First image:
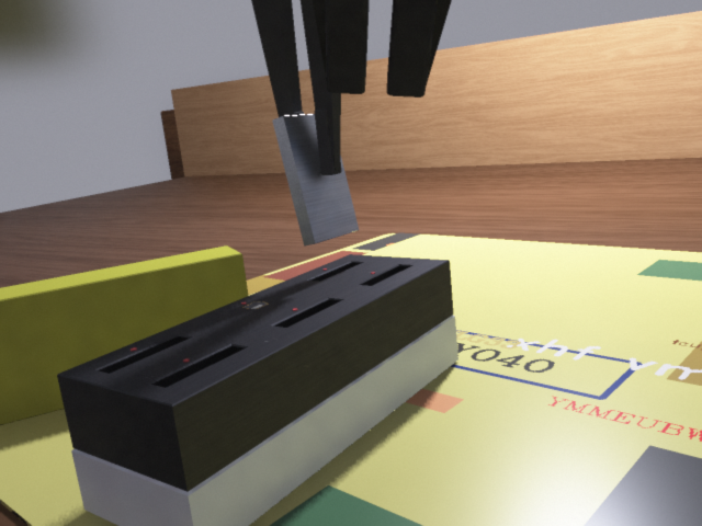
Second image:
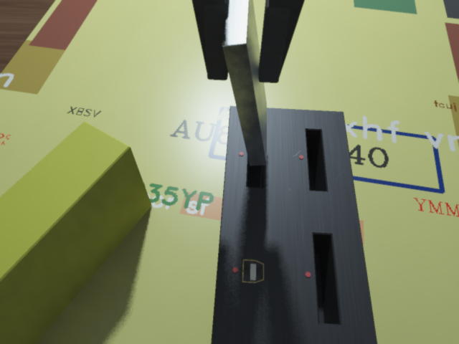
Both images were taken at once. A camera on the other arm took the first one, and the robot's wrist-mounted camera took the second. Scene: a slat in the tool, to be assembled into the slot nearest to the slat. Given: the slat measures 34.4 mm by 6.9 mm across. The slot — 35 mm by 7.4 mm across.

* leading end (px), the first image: [332, 237]
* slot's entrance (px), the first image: [336, 270]
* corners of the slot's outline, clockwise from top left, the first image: [307, 279], [351, 261], [363, 262], [320, 281]
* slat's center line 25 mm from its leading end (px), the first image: [319, 186]
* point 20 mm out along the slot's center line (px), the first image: [331, 229]
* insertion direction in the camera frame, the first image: [0.10, 0.97, 0.23]
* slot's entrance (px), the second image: [256, 154]
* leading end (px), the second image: [258, 133]
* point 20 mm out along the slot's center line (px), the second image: [259, 127]
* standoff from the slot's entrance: 16 mm
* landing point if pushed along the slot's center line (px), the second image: [256, 154]
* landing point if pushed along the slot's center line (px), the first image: [336, 270]

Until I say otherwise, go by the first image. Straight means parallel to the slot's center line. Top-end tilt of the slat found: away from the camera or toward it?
The top end is tilted 8.2° away from the camera.

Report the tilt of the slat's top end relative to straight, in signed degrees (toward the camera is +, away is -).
-8.2°

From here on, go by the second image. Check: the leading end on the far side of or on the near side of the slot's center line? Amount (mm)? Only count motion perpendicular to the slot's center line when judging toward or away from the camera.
0 mm
